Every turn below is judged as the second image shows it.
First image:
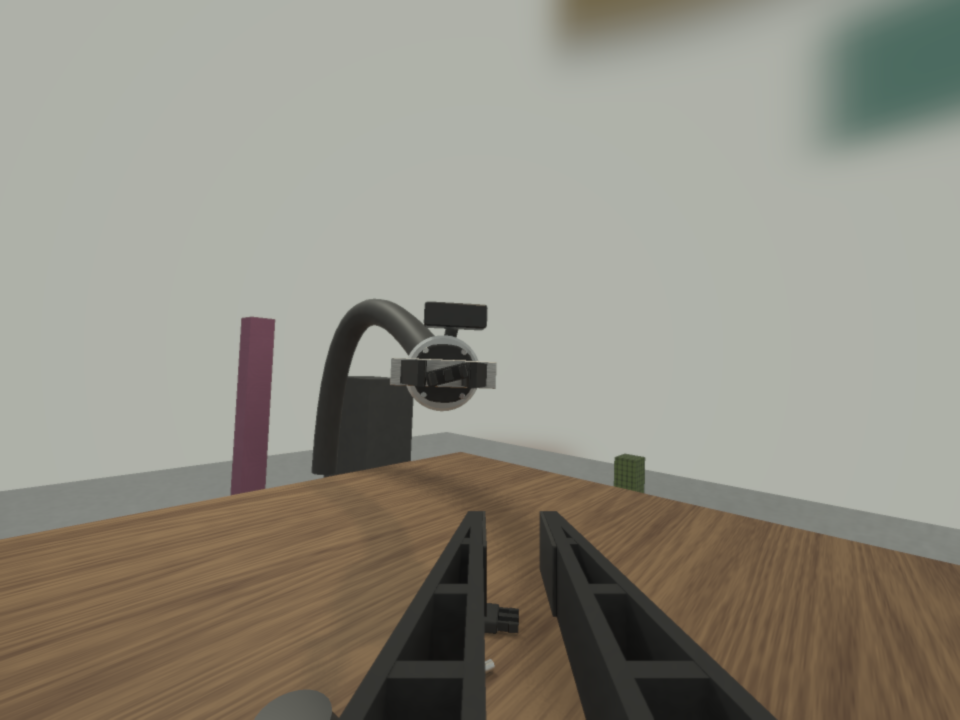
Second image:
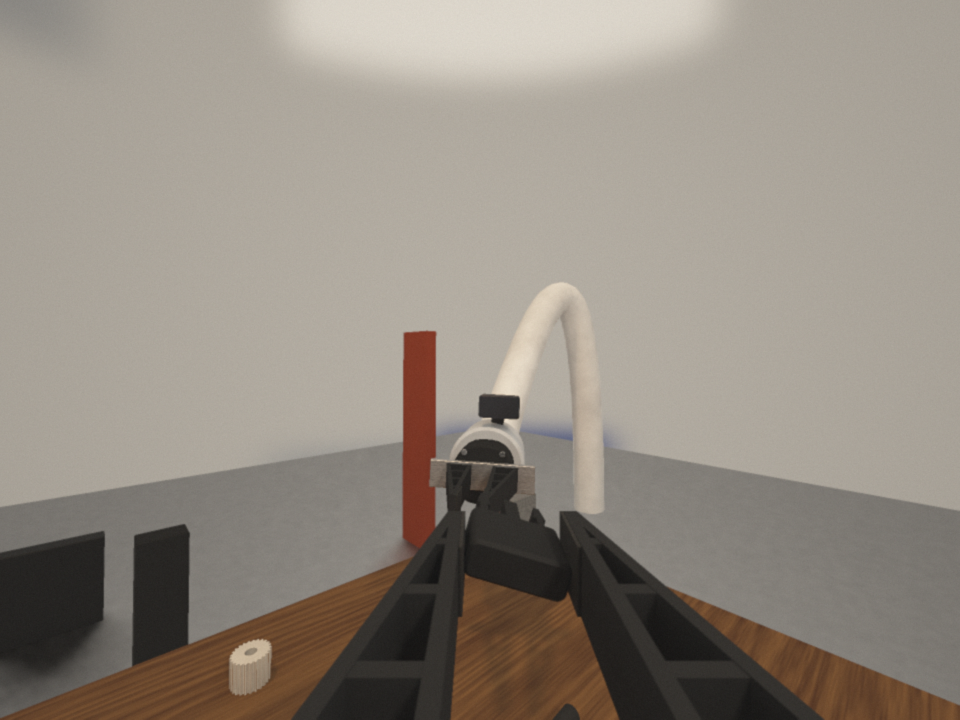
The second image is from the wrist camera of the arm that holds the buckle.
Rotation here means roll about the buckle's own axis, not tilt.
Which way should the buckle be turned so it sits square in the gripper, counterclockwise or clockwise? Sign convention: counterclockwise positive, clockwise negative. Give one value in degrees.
16
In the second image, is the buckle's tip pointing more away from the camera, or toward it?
away
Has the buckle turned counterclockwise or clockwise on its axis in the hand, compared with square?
clockwise
